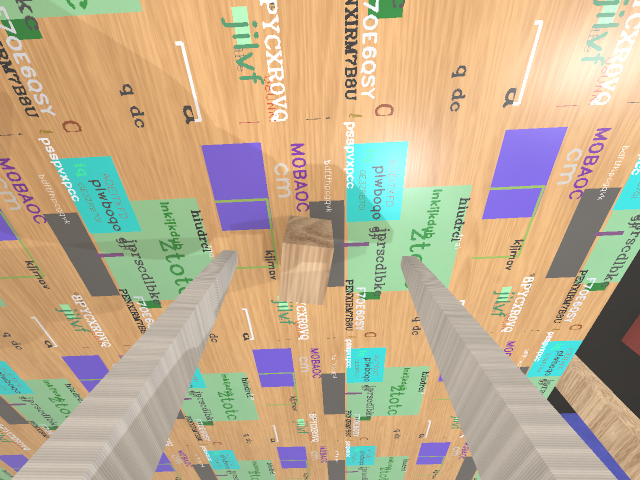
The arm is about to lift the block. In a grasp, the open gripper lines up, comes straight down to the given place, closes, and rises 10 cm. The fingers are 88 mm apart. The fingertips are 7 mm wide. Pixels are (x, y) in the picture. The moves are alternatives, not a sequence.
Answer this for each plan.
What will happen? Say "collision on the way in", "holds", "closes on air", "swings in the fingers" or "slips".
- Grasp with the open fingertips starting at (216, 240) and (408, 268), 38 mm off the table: closes on air
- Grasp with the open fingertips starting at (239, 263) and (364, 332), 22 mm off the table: slips
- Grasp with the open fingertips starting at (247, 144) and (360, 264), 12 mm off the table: slips
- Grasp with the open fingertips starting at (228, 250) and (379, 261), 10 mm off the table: holds
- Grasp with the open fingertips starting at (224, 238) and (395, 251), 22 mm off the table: holds
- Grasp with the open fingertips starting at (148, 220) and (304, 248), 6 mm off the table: collision on the way in
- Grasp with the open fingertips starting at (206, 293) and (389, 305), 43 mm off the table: closes on air
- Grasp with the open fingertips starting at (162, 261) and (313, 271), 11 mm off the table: collision on the way in
